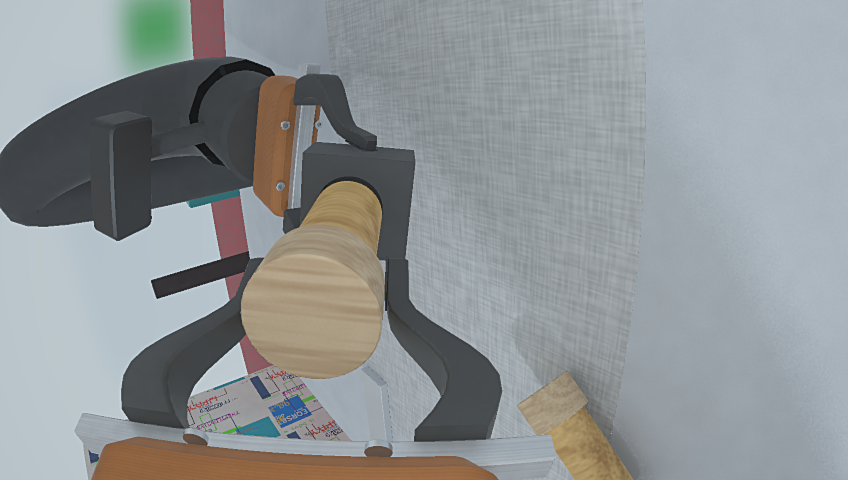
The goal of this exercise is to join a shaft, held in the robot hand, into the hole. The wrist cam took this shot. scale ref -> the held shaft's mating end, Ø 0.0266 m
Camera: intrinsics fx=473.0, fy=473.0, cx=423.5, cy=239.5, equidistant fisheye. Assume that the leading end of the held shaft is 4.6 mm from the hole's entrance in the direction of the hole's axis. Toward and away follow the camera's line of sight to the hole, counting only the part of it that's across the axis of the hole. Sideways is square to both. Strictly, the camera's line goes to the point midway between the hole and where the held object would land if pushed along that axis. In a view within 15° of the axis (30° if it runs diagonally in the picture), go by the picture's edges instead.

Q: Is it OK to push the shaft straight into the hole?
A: Yes. It's lined up and straight, so slide it straight in.
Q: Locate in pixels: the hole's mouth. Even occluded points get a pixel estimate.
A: (349, 209)
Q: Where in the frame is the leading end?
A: (348, 212)
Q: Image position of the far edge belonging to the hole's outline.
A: (338, 238)
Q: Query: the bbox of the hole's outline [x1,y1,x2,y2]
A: [316, 176, 382, 240]
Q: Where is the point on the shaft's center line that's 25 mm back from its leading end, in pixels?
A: (340, 234)
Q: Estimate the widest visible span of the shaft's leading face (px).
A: 57 px
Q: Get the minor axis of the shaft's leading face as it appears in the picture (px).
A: 54 px
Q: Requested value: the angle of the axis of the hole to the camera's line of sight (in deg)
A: 18°
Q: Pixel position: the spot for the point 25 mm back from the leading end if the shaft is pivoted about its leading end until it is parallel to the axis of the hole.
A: (340, 234)
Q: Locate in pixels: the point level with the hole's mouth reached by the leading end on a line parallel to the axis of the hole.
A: (349, 209)
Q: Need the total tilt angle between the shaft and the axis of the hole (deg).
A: 0°
